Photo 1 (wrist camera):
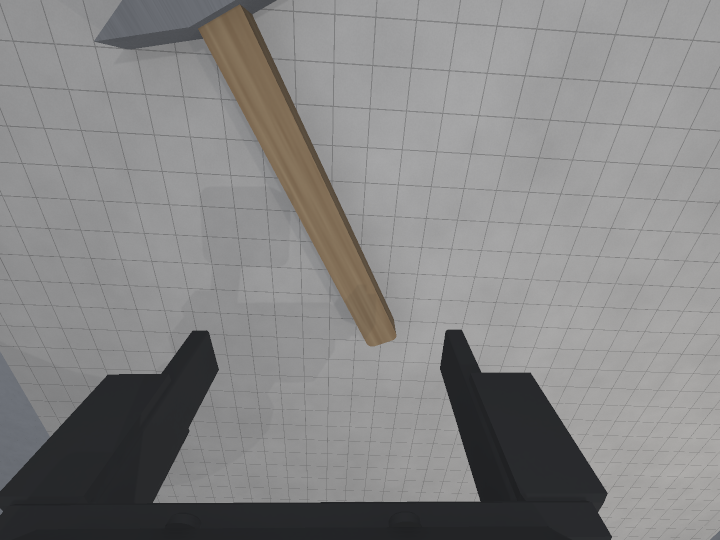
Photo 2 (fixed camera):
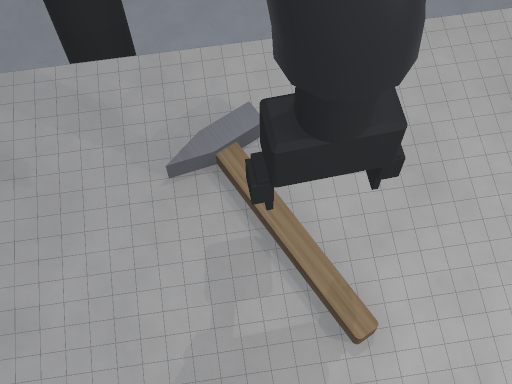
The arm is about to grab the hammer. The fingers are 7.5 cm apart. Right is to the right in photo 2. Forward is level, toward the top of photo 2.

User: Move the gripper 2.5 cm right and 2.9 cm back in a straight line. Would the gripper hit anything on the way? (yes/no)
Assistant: no
